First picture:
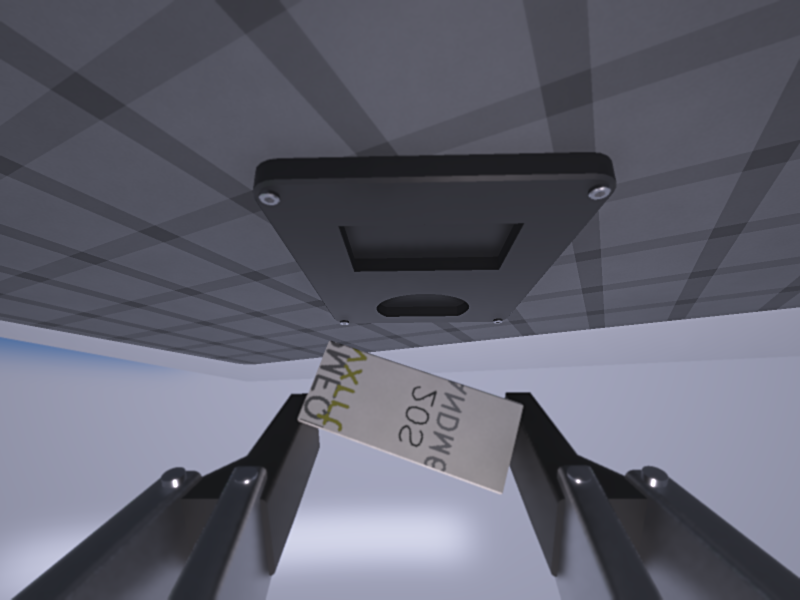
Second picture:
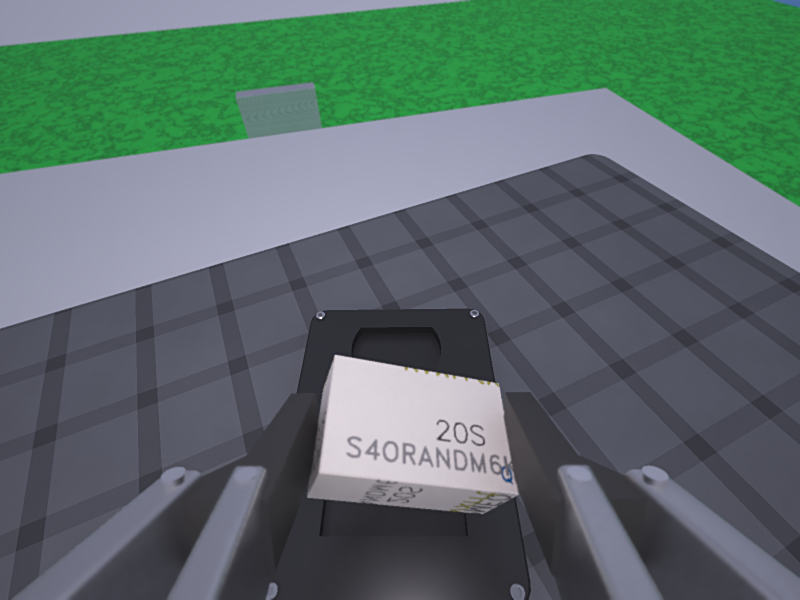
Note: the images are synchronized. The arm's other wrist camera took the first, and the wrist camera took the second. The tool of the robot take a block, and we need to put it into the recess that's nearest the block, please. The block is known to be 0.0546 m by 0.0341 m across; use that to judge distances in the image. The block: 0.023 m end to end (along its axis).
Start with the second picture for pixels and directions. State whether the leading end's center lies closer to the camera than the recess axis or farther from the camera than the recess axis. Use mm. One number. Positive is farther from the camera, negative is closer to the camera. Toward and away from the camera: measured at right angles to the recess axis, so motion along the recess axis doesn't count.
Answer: -2.7
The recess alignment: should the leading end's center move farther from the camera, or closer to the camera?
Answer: farther
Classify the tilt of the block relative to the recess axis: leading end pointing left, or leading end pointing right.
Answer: left
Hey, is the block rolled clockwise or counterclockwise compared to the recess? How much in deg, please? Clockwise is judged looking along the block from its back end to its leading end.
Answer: 0°
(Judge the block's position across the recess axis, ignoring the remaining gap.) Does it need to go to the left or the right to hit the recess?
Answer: left
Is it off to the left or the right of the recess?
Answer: right
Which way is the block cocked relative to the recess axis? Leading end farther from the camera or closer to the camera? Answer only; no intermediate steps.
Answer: farther
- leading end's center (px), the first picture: (421, 379)
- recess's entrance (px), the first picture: (428, 250)
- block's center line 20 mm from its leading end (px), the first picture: (401, 444)
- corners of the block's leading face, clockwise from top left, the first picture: (331, 340), (521, 403), (495, 411), (348, 361)
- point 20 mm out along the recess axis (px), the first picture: (429, 304)
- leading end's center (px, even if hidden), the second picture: (399, 449)
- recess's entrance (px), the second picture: (394, 485)
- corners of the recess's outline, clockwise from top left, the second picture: (330, 442), (459, 441), (468, 536), (319, 536)
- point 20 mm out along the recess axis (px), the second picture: (392, 468)
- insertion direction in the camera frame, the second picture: [0.02, 0.67, 0.74]
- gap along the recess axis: 45.1 mm
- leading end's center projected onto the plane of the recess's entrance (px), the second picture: (402, 491)
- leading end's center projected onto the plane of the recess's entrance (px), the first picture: (418, 247)
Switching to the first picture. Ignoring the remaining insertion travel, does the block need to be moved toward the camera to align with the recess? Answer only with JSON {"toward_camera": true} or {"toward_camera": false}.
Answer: {"toward_camera": false}
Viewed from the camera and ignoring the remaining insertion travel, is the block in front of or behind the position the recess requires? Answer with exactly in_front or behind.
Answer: in_front
